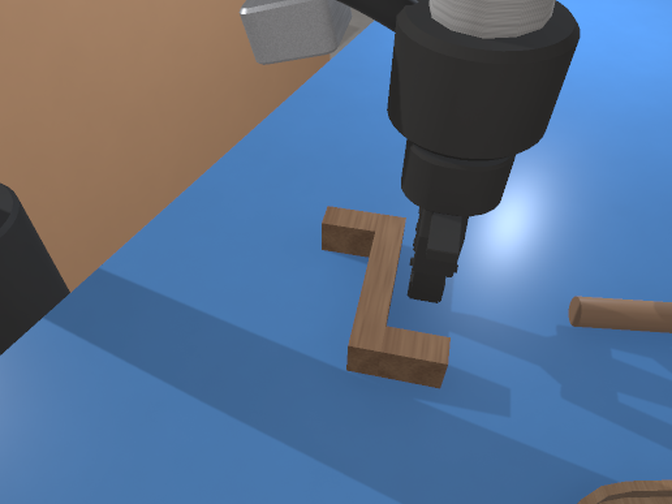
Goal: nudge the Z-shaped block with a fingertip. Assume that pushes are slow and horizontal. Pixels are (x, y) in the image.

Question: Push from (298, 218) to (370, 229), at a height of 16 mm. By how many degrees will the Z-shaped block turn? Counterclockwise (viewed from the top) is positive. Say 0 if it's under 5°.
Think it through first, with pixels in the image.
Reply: In the image, it goes mostly right.
The center of mass is at (378, 288).
The push's line passes above the center of mass.
Pushing right, above the center of mass, turns it clockwise.
Answer: -22
